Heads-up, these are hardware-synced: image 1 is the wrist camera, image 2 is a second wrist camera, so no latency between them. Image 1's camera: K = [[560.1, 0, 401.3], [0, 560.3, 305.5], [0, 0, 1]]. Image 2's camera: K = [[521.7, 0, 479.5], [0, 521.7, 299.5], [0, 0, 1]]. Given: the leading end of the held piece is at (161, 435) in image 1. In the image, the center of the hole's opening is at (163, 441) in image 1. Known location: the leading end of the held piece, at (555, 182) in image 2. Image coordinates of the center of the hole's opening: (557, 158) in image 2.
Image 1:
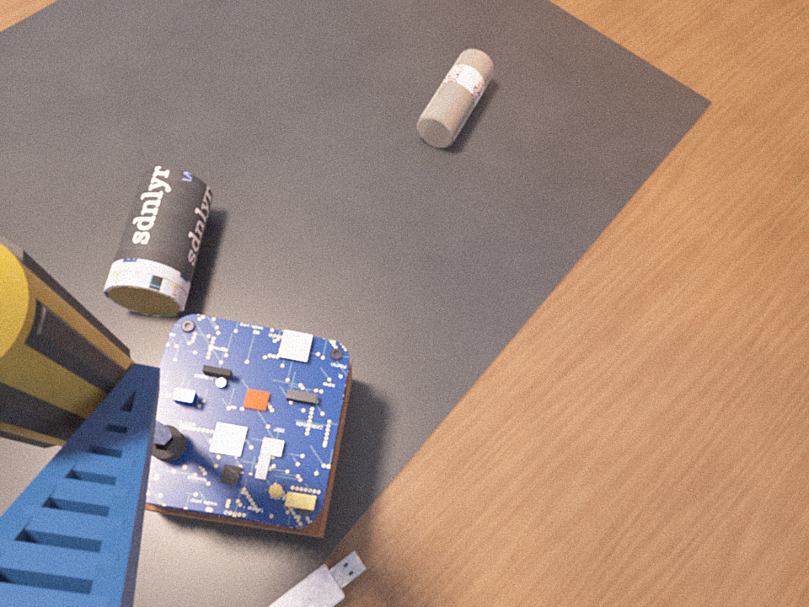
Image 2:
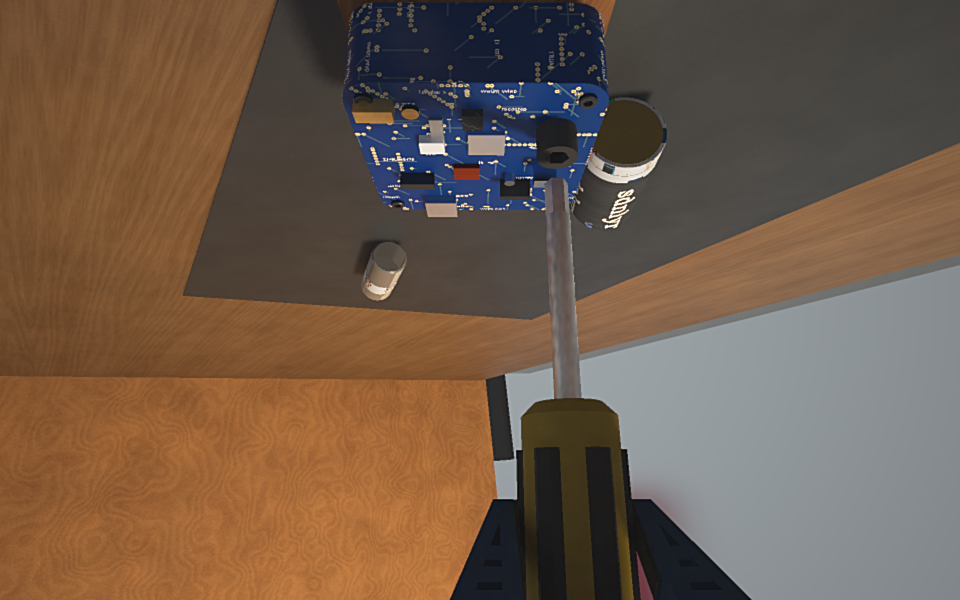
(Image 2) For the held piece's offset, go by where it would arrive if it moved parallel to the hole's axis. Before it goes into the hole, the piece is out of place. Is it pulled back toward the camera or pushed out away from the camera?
Pushed out
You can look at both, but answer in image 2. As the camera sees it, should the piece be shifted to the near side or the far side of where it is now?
the near side
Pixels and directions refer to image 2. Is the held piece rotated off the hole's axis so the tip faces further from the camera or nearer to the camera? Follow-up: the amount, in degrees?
Further, 3.0°
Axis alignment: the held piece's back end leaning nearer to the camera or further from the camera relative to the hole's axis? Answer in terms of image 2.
Nearer
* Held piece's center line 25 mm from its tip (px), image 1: (139, 423)
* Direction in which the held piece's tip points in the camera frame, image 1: [-0.16, 0.34, 0.93]
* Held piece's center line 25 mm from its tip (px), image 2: (560, 272)
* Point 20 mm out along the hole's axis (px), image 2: (560, 229)
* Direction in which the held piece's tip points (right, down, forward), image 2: [0.00, -0.94, 0.33]
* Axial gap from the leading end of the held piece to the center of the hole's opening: 6.6 mm
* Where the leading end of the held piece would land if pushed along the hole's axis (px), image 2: (554, 159)
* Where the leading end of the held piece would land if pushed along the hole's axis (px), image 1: (166, 439)
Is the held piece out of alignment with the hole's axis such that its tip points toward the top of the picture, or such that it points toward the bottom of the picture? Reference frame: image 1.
Up
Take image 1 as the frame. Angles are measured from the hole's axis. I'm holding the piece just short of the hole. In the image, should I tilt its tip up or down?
Down
